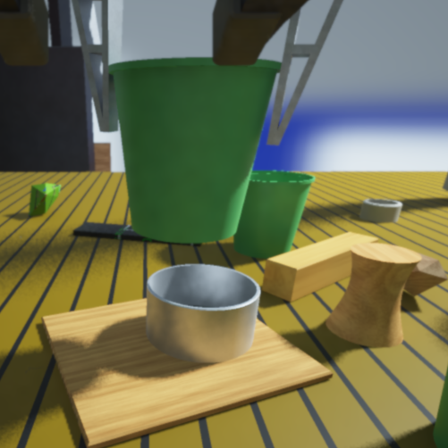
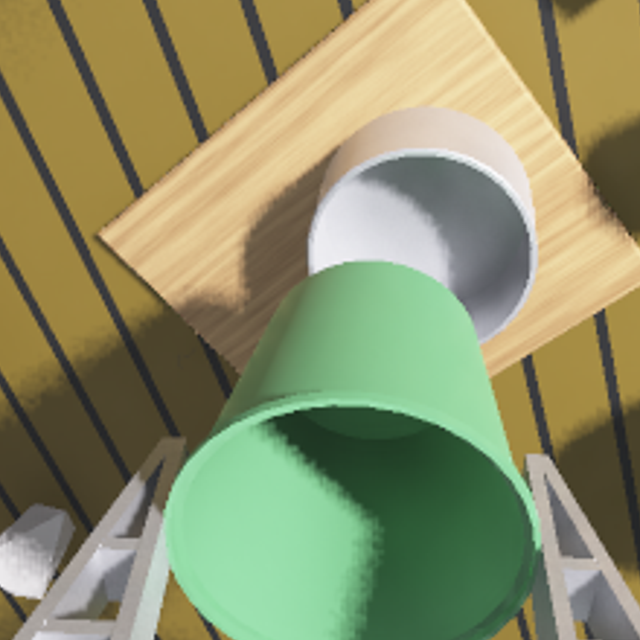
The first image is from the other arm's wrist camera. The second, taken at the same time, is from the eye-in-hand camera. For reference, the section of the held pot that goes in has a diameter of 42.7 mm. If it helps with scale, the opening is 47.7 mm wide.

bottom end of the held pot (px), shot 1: [183, 226]
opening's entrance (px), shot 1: [202, 283]
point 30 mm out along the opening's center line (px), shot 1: [207, 218]
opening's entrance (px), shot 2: [421, 262]
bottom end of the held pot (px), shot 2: [372, 356]
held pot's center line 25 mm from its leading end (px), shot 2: [364, 430]
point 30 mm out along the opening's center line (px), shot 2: [416, 332]
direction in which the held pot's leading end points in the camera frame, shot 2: [0.05, -0.63, 0.78]
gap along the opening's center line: 27.8 mm
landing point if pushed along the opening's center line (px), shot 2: [381, 290]
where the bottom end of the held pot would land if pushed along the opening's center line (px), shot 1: [180, 287]
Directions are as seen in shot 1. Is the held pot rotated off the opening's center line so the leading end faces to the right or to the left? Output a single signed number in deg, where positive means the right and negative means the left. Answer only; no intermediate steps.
-0.7
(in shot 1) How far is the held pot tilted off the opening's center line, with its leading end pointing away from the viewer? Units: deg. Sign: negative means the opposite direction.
0.9
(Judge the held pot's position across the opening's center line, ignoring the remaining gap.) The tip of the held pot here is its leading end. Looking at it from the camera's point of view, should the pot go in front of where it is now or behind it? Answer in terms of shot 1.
behind
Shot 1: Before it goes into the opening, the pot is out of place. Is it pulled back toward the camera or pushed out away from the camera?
Pulled back
